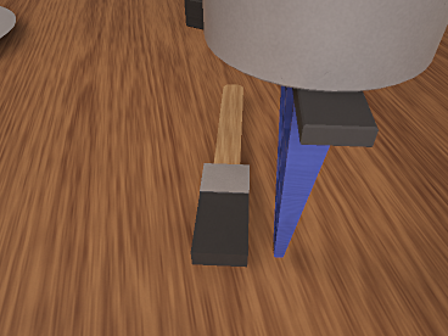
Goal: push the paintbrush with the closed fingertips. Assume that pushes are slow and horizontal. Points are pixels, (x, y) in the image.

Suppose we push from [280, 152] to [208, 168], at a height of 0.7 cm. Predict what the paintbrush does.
It slides along with almost no turn.
